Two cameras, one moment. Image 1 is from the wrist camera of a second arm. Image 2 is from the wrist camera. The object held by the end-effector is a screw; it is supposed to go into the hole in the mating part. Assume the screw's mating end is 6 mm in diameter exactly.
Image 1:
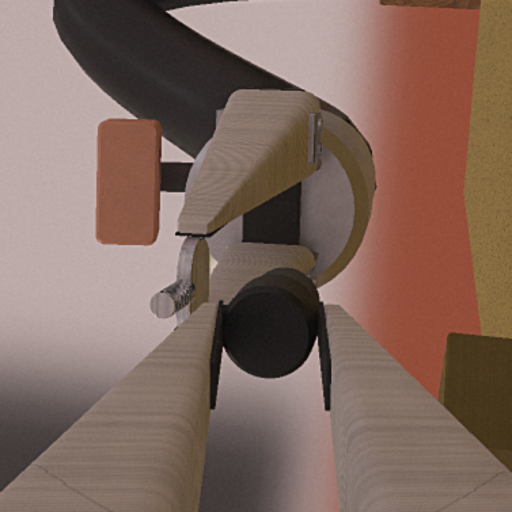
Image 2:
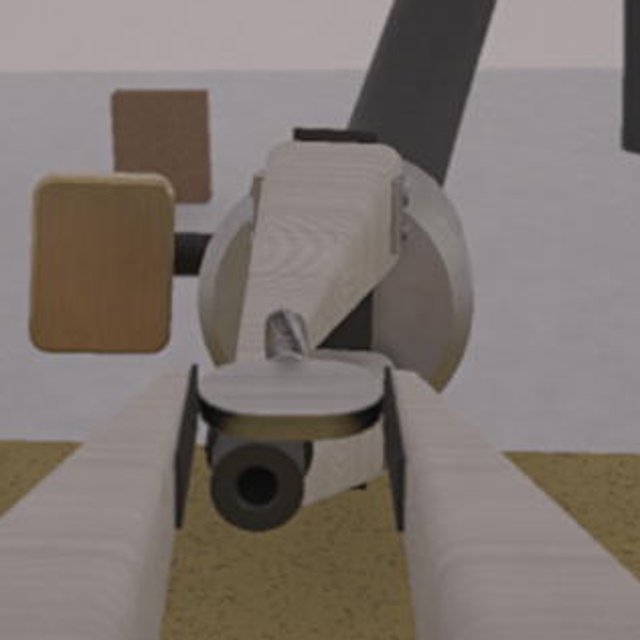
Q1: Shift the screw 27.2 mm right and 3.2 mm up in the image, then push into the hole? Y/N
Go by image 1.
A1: No. Tilt the screw's tail end 2 degrees left and 2 degrees up in the image, pivoting on its tip. Then make that move, and push it straight in.
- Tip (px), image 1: (162, 305)
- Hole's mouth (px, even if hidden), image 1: (285, 301)
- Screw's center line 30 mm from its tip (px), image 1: (200, 280)
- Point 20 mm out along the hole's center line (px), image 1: (297, 280)
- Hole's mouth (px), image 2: (257, 488)
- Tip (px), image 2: (284, 326)
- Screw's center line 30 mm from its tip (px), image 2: (292, 419)
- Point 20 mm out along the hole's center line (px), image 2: (253, 554)
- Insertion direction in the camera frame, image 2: [0.02, -0.22, 0.98]
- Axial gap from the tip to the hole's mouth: 4.8 mm
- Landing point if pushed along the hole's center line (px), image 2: (284, 315)
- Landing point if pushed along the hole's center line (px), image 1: (156, 311)
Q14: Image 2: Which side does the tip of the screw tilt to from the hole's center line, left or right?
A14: Left
